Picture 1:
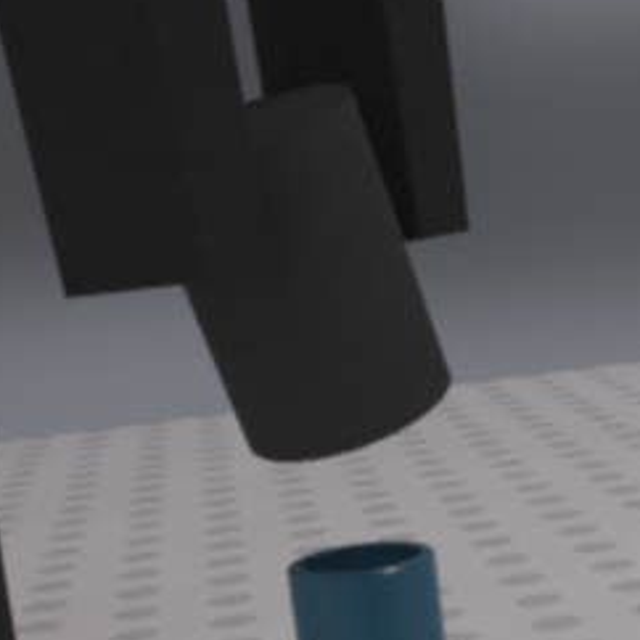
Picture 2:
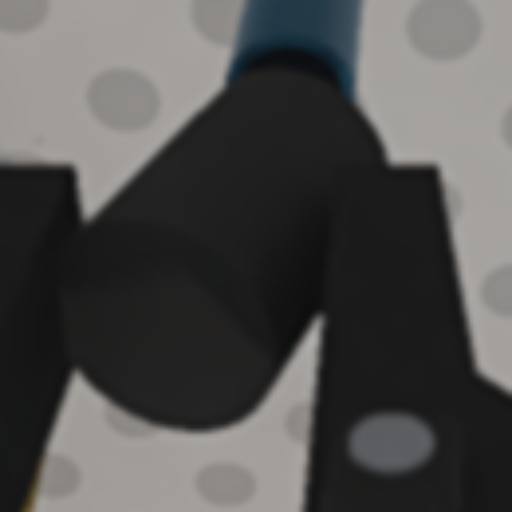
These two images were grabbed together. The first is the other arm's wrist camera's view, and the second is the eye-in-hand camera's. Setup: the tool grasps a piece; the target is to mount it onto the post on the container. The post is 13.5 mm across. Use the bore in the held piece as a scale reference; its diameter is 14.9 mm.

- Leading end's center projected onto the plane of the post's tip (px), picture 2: [303, 94]
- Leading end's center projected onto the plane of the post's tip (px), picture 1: [369, 553]
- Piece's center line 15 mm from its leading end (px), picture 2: [226, 247]
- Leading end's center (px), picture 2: [294, 162]
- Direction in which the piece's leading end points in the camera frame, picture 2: [0.30, -0.44, 0.85]
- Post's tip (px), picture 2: [289, 94]

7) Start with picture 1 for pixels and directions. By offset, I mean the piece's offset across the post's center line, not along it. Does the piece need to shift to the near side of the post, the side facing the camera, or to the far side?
near

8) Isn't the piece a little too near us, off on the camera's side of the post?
No

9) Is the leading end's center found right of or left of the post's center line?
Right
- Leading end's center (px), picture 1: [350, 412]
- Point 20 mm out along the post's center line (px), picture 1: [332, 338]

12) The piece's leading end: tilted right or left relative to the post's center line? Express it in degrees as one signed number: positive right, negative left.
12.7

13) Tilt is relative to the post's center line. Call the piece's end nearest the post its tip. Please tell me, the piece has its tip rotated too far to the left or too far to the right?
Too far to the right.

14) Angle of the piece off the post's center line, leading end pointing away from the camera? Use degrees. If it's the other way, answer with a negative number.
12.7

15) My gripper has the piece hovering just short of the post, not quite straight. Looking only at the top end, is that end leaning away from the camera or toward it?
Toward the camera.
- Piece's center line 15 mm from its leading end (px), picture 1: [292, 258]
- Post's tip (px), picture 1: [360, 557]

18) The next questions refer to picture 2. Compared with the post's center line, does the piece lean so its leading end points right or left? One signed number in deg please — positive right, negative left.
17.9
